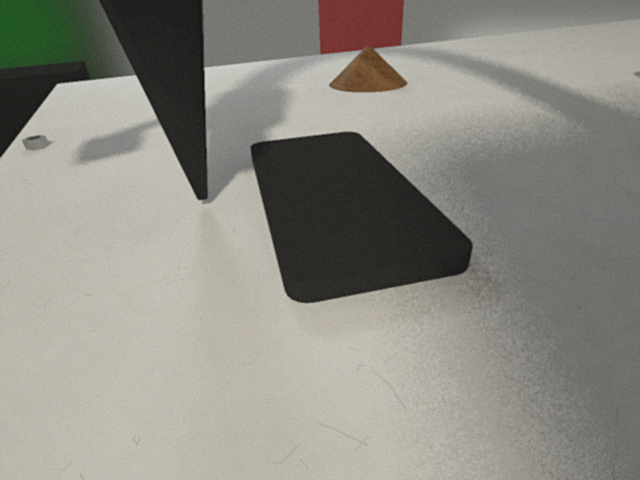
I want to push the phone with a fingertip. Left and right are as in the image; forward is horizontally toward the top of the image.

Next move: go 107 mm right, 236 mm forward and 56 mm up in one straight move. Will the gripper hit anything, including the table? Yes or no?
No
